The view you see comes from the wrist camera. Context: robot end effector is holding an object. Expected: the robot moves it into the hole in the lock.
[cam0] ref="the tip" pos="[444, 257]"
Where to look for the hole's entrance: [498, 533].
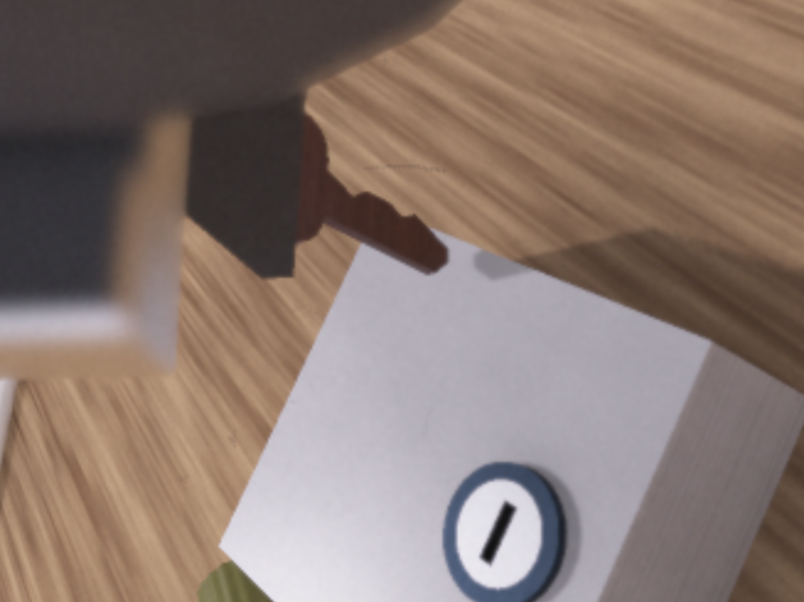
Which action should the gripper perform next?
Twist the object 32 degrees clockwise, as seen from its rear end. Move the object 35 mm down in the image and 26 mm toward the camera. Then slide it straight in.
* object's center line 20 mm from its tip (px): [359, 211]
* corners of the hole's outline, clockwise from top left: [504, 499], [517, 507], [491, 567], [478, 557]
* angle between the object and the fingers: 41 degrees
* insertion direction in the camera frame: [0.67, 0.37, 0.65]
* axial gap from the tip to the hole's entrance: 2 mm
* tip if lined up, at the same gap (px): [490, 531]
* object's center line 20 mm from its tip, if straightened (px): [360, 214]
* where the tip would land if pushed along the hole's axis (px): [450, 260]
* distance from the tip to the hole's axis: 43 mm
